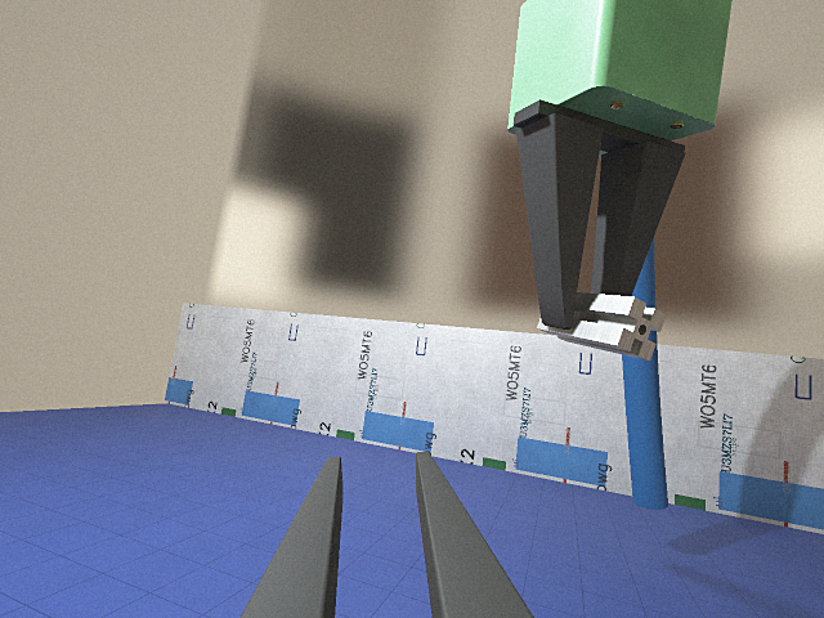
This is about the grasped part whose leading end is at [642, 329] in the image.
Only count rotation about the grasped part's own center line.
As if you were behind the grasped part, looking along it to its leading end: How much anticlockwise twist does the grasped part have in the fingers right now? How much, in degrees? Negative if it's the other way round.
17
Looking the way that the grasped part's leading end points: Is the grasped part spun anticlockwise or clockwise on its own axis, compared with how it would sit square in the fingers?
Anticlockwise
